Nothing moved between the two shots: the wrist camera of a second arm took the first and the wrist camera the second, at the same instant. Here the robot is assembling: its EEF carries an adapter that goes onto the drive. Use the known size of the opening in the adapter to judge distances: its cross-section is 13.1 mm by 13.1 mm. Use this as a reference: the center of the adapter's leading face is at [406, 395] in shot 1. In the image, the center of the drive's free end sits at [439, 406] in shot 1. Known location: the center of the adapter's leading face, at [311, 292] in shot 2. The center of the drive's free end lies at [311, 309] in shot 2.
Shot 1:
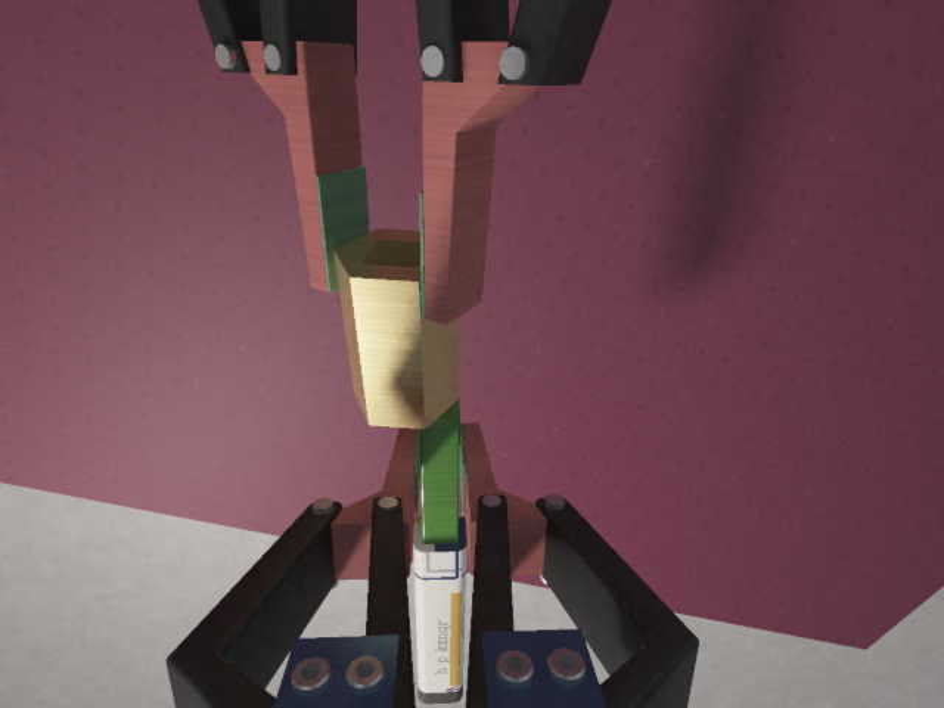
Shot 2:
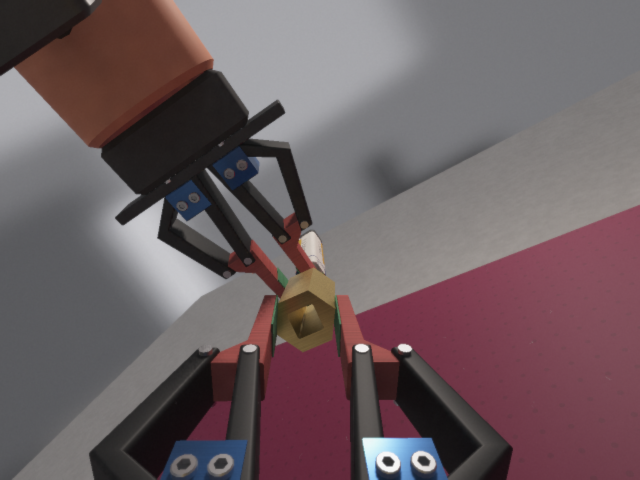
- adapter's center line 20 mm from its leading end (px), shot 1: [402, 337]
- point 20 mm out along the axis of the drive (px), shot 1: [439, 350]
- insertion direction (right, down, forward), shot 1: [-0.03, 0.88, 0.47]
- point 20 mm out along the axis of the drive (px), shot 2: [311, 325]
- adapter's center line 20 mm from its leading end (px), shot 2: [309, 304]
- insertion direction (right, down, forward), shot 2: [-0.03, -0.29, 0.96]
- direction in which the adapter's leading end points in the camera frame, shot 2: [0.04, -0.16, 0.99]
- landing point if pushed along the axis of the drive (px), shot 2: [311, 283]
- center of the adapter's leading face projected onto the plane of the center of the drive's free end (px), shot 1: [407, 434]
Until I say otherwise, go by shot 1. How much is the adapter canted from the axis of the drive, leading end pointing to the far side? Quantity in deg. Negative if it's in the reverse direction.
9
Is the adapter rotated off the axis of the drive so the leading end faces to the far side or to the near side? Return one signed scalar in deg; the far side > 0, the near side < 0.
9
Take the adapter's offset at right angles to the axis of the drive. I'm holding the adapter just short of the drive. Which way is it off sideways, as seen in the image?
Left.
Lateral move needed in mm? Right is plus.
10 mm
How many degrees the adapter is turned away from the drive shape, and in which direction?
8° clockwise
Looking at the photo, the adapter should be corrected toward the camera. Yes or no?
No
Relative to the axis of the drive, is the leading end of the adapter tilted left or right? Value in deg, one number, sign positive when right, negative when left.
1
